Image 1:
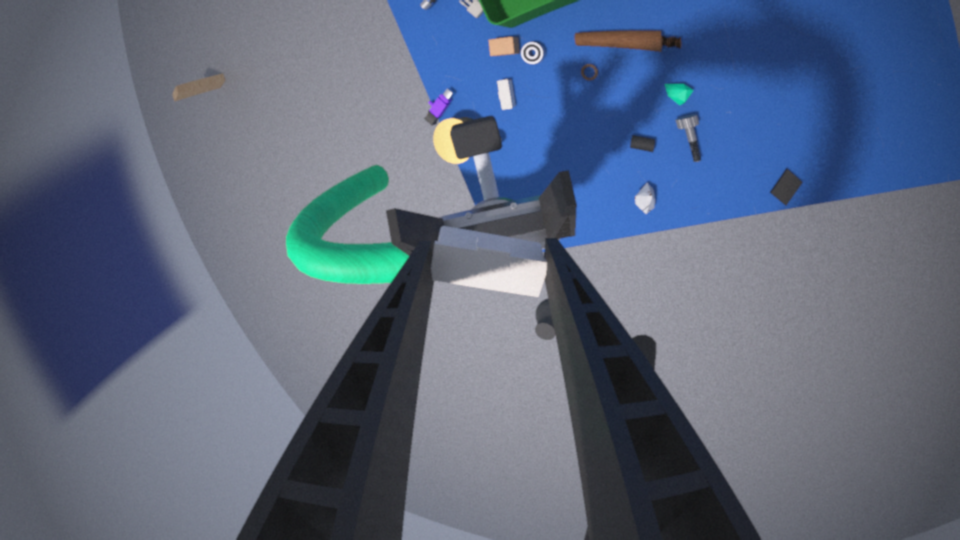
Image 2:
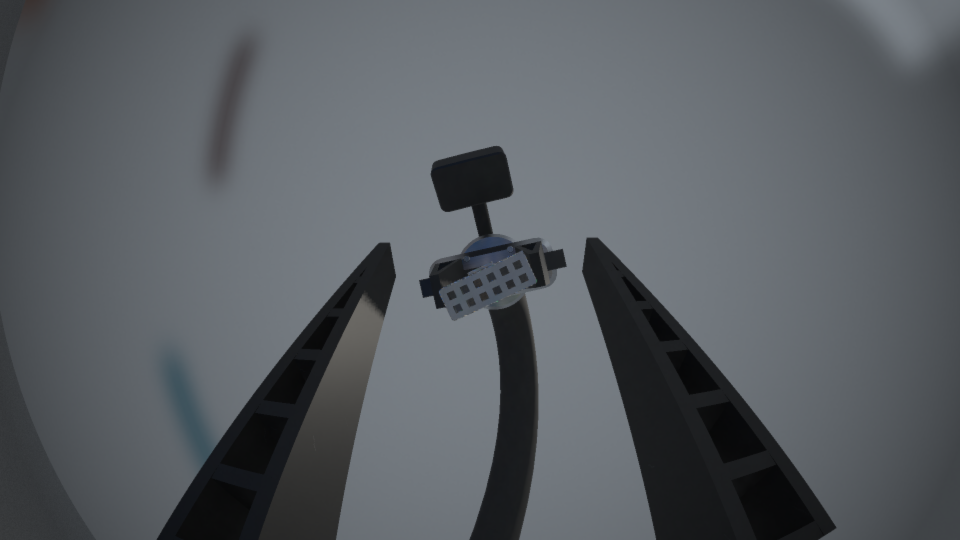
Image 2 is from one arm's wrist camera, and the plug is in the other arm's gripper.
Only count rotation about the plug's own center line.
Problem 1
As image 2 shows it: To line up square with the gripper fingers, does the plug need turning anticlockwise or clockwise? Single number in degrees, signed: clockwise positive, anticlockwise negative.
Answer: 12.6

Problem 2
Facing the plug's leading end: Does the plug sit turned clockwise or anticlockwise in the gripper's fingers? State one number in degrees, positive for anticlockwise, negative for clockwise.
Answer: 12.6

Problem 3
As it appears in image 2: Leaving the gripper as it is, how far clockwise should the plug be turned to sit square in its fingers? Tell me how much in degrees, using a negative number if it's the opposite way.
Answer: 12.6

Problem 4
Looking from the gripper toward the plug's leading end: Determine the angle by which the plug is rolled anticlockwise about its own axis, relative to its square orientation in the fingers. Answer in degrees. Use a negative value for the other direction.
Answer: -12.6

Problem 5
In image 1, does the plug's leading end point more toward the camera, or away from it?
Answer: away

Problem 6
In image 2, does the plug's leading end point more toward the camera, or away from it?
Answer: toward
